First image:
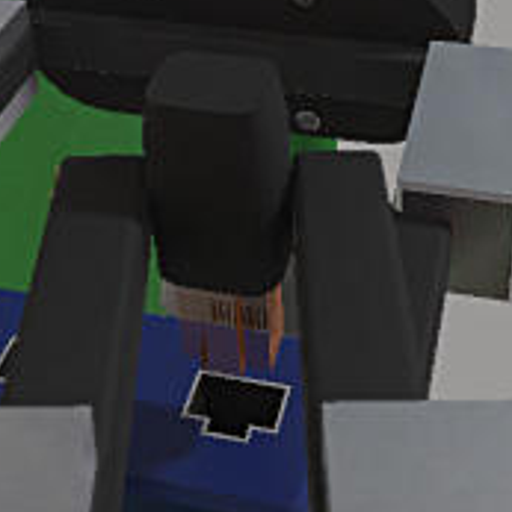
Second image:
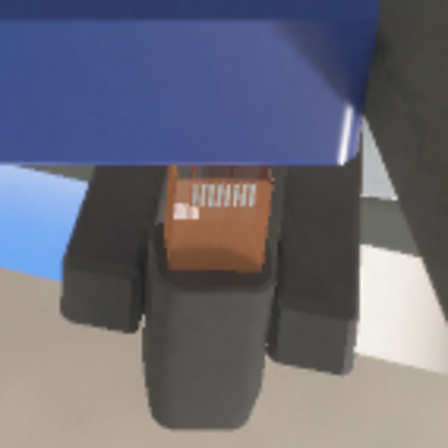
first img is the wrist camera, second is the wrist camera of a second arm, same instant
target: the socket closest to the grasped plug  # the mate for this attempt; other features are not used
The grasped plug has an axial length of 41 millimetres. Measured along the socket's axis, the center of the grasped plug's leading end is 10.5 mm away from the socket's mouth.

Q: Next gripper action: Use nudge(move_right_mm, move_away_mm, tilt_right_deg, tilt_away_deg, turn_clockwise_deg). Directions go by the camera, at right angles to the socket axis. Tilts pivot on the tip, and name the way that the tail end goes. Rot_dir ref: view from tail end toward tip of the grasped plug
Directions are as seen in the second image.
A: nudge(-0.2, 0.0, 0, 0, 0)
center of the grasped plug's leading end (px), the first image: (233, 345)
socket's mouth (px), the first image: (236, 401)
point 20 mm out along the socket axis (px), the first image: (228, 291)
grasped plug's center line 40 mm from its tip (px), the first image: (212, 91)
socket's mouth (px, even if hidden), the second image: (226, 92)
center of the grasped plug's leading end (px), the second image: (221, 161)
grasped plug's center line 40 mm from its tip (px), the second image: (197, 388)
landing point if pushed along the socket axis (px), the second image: (227, 92)
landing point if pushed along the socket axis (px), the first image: (237, 400)
